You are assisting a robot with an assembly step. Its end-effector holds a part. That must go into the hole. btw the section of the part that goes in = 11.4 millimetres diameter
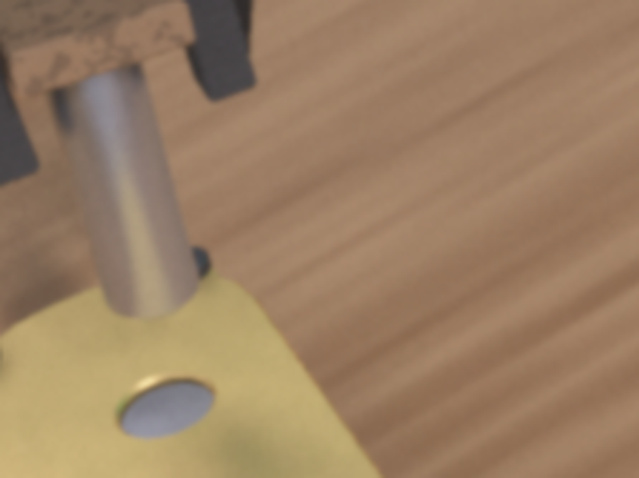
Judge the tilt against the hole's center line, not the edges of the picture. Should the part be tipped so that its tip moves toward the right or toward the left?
Its tip should move toward the right.

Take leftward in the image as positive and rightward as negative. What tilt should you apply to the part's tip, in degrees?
-4°

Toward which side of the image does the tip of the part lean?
Left

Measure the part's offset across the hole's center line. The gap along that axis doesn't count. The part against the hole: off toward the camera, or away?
away

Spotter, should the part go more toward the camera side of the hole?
Yes

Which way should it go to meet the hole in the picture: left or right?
Left

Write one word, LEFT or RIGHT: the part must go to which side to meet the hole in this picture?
LEFT
